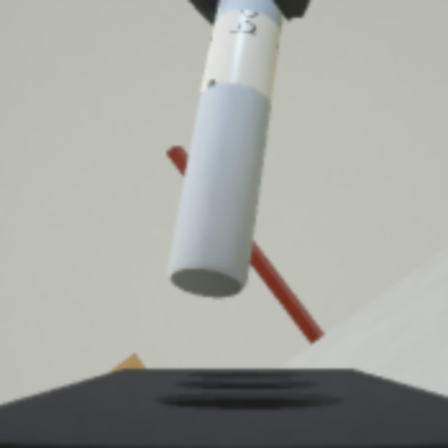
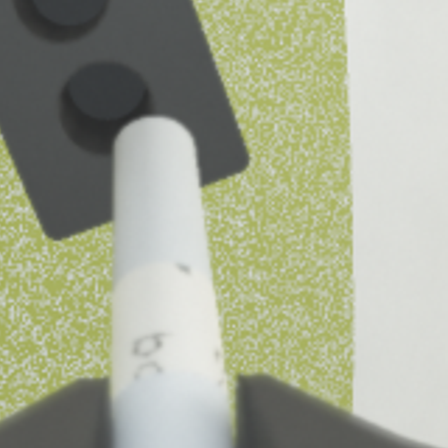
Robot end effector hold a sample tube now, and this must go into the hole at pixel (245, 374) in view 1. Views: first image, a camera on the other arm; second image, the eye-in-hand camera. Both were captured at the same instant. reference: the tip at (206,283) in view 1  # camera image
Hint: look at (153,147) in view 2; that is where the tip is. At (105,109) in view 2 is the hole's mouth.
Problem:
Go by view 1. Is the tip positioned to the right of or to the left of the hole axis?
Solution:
Left
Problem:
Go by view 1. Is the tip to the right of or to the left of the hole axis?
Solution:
Left
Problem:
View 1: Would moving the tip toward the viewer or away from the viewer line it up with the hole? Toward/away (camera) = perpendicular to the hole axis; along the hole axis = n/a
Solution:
Toward
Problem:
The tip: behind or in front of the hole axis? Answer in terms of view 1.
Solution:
Behind
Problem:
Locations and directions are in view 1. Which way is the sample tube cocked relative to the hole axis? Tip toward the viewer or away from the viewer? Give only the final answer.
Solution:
Toward
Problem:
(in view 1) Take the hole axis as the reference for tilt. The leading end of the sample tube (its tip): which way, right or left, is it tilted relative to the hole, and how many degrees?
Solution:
Left, 8°
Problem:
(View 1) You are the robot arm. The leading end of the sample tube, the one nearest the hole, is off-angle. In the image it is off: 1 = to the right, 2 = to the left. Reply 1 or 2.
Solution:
2
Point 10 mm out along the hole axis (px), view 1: (245,298)
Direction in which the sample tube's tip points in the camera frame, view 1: [-0.13, 0.92, -0.36]
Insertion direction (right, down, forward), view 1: [0.00, 1.00, -0.05]
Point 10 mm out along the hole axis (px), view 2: (104,123)
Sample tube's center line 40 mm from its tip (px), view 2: (167,362)
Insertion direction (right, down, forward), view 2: [-0.06, -0.16, 0.98]
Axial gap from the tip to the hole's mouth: 12.4 mm
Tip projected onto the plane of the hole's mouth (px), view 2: (149,128)
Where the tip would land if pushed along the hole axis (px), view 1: (206,372)
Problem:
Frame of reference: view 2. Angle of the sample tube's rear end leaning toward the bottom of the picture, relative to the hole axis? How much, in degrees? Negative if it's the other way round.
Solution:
20
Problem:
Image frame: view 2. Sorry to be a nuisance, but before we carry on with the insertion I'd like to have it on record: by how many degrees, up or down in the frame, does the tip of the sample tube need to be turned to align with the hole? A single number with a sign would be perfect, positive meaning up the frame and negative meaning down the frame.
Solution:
-20°
